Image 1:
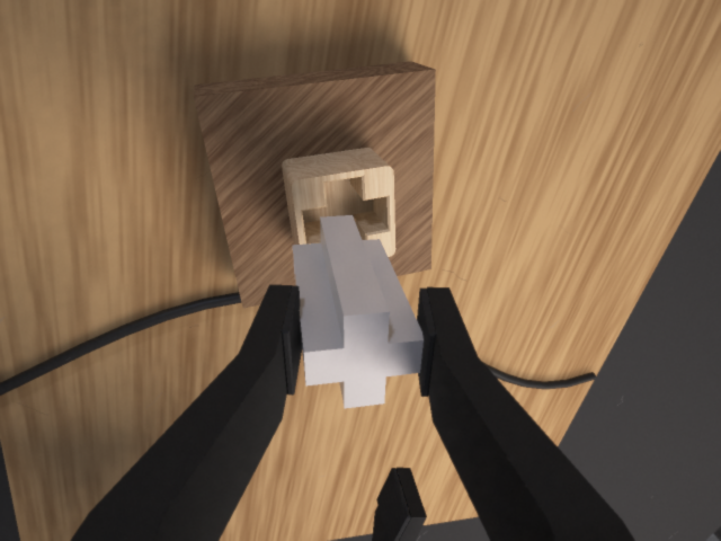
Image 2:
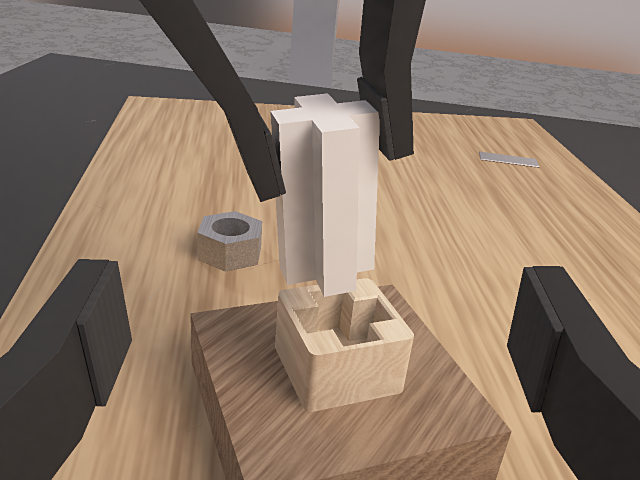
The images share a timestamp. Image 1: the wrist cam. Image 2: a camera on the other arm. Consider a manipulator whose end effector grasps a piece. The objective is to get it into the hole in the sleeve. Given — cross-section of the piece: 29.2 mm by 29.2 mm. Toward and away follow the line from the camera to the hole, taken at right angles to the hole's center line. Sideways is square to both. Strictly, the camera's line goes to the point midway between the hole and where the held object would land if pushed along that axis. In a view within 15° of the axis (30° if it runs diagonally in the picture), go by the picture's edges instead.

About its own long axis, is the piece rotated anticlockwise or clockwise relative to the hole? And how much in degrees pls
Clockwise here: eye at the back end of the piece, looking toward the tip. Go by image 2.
4 deg clockwise
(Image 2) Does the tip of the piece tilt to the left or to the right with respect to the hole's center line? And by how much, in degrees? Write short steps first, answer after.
Tip at (326, 268)
50 mm back along its center line: (325, 123)
If it were straight, that would be at (342, 121)
The difference has a component of 16.7 px to the left
At about 3.49 px/mm, that's 16.7 / 3.49 = 4.8 mm
Its back end leans asin(4.8 / 50) = 6° that way, so its tip points to the right
=> 6 deg right
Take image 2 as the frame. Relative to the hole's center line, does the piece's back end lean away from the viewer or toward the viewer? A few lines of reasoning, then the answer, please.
If it were straight, the piece would be seen about 58° from end-on
It's seen about 56° from end-on
Its back end leans 58 - 56 = 2° toward the viewer, so its tip points away from the viewer
=> Toward
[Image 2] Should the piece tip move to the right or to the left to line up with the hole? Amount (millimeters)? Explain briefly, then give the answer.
Tip at (326, 268), hole at (344, 313)
Gap along the axis ≈ 21.0 mm
Pushed straight in, it lands at (321, 320)
Its miss has a component of 21.9 px to the left
Scale that way ≈ 2.88 px/mm
Offset = 21.9 / 2.88 = 7.6 mm
=> 7.6 mm right
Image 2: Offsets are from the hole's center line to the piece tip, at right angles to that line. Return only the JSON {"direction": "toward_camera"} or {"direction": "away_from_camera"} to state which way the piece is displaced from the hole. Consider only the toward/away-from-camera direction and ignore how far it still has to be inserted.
{"direction": "toward_camera"}
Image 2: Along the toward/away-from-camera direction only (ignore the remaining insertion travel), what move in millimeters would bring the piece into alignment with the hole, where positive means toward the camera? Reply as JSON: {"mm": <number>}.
{"mm": -5.6}
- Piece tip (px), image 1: (336, 255)
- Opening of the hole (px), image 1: (347, 221)
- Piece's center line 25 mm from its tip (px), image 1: (347, 297)
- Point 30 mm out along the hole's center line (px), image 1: (370, 258)
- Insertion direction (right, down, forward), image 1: [-0.28, -0.49, 0.83]
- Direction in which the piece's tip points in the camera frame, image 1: [-0.17, -0.51, 0.84]
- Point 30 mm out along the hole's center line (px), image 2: (353, 239)
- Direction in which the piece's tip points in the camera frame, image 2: [0.01, 0.85, 0.53]
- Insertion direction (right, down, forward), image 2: [-0.09, 0.87, 0.49]
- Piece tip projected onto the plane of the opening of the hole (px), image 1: (323, 229)
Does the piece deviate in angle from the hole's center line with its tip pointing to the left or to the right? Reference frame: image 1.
Right
